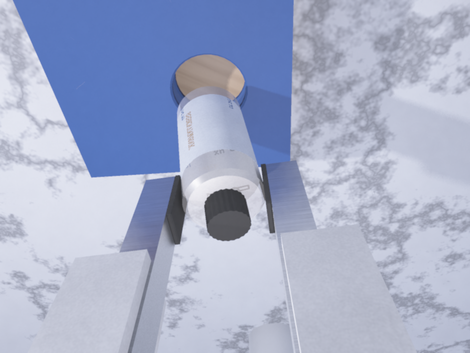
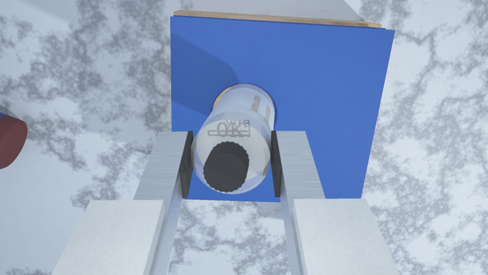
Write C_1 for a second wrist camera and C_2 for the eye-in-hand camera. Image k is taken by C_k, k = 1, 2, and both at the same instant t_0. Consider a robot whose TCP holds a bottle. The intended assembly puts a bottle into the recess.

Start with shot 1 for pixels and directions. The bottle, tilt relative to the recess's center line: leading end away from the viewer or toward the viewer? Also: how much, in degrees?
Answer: away, 1°
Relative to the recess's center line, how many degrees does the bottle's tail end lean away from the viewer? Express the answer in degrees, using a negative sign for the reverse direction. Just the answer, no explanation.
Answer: -1
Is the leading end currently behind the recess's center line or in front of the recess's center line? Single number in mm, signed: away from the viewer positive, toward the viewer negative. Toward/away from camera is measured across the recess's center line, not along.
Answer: 6.5
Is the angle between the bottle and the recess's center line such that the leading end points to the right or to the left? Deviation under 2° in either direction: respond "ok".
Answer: left
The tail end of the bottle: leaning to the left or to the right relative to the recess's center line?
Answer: right
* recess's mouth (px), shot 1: [209, 90]
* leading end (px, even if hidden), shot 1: [208, 113]
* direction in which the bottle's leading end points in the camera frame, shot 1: [-0.15, -0.65, 0.75]
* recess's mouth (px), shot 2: [244, 115]
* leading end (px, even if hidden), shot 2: [246, 112]
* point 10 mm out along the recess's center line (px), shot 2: [244, 121]
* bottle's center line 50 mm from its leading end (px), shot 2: [235, 142]
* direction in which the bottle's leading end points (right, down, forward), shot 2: [0.11, -0.35, 0.93]
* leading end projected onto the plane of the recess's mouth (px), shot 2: [245, 106]
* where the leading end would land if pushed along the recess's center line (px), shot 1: [209, 101]
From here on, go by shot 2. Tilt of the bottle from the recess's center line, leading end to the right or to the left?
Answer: right
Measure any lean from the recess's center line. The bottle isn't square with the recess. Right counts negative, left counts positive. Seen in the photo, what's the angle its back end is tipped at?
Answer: 8°
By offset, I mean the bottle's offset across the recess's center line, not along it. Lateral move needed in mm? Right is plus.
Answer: -1.5 mm
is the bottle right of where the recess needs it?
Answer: yes
